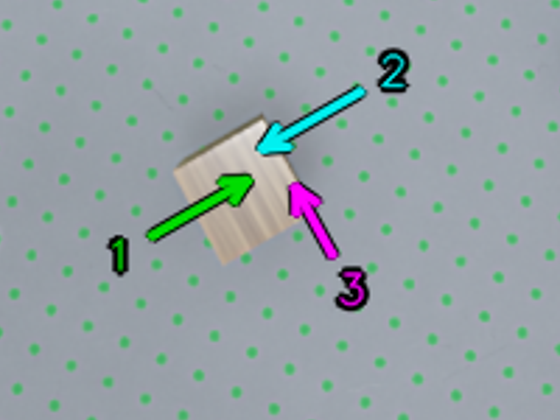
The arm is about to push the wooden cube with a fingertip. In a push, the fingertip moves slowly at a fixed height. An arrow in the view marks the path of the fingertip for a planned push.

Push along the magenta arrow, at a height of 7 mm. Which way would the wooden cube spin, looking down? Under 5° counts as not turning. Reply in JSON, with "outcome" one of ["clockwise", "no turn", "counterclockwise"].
{"outcome": "counterclockwise"}
